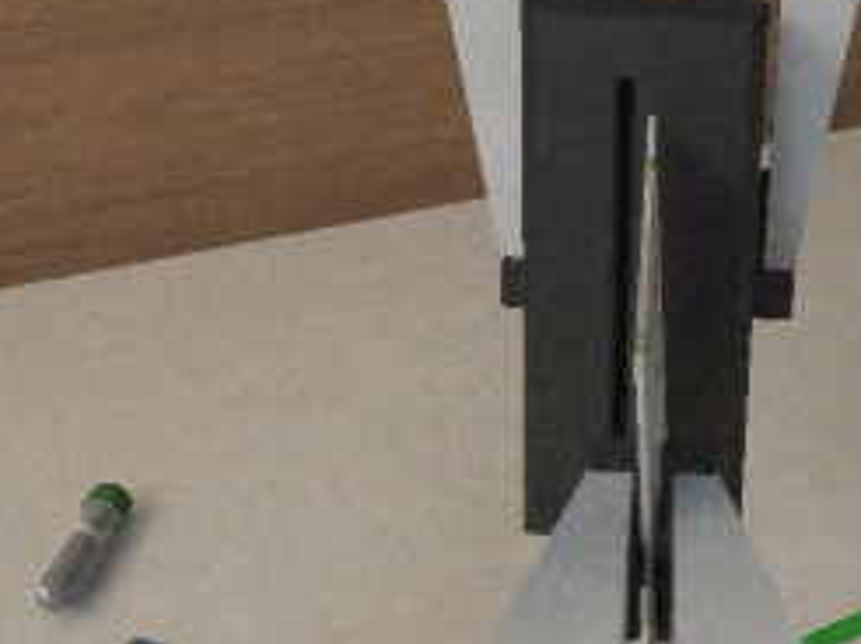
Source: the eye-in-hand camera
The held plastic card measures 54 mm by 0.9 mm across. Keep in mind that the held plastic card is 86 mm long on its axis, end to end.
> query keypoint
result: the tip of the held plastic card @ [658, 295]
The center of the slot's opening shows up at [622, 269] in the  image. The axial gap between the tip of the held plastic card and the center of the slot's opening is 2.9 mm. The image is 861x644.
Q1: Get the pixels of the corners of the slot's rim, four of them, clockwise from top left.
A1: [619, 84], [633, 85], [624, 438], [612, 437]

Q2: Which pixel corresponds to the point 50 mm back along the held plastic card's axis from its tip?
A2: [654, 443]

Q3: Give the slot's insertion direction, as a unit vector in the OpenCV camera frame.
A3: [0.08, -0.39, 0.92]

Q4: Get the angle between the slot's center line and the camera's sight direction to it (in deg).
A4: 15 degrees

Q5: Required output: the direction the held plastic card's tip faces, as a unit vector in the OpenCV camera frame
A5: [0.02, -0.48, 0.88]

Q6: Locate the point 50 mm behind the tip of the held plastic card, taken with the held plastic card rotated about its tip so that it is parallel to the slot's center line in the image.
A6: [629, 404]

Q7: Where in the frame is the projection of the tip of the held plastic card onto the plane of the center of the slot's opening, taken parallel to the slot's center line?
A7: [659, 290]

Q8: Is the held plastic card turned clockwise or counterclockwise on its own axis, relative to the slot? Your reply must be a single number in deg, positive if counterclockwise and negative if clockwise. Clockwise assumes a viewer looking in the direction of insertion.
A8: 3

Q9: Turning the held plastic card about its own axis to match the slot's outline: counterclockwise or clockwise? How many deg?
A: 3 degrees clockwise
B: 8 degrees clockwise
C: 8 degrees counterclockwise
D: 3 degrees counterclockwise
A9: A

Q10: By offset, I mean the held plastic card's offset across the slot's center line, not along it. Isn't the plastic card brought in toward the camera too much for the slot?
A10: No

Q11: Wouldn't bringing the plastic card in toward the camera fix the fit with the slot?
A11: Yes

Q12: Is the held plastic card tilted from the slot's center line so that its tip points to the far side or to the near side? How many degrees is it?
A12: near side, 5 degrees

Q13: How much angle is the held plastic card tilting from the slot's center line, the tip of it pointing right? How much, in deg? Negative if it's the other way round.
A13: -5

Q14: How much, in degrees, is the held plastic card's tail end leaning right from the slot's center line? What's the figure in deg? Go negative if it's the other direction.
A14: 5

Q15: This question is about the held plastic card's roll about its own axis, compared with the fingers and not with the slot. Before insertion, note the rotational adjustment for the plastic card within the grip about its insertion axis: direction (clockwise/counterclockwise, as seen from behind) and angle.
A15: Clockwise, 3°

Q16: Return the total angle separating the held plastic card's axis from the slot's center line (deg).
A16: 7 degrees
